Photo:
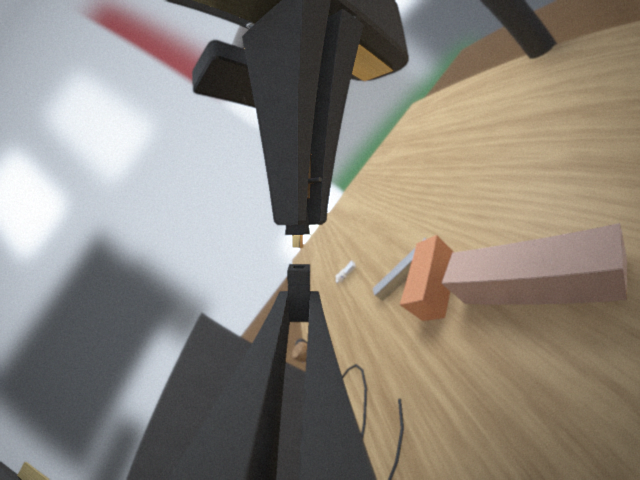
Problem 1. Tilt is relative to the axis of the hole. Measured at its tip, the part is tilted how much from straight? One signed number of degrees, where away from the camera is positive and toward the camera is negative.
-14°
